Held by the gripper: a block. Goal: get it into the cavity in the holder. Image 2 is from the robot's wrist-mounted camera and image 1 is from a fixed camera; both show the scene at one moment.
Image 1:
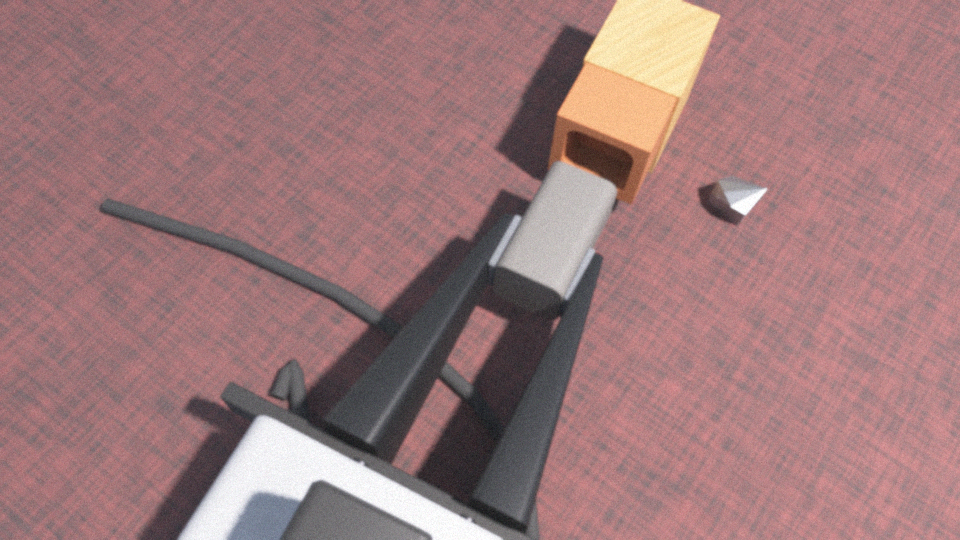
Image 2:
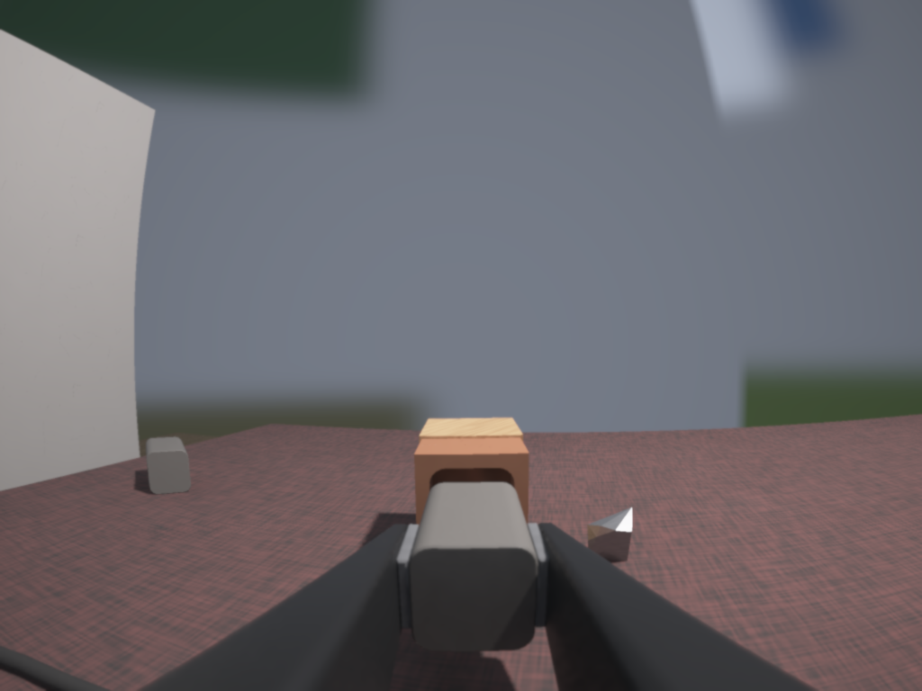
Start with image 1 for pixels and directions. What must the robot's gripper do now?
It's lined up and straight, so guide it straight in.
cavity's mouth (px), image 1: [596, 161]
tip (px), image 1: [581, 190]
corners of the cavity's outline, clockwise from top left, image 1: [567, 126], [636, 154], [622, 194], [559, 167]
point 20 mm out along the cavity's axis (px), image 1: [574, 203]
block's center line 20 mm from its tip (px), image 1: [558, 233]
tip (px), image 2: [472, 523]
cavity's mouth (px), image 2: [472, 508]
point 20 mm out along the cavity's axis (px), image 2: [472, 531]
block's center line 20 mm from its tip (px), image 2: [473, 551]
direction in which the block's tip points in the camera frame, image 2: [0.03, 0.01, 1.00]
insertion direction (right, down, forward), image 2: [0.02, 0.00, 1.00]
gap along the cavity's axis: 1.4 cm
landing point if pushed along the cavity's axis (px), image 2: [472, 508]
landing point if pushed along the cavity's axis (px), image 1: [596, 161]
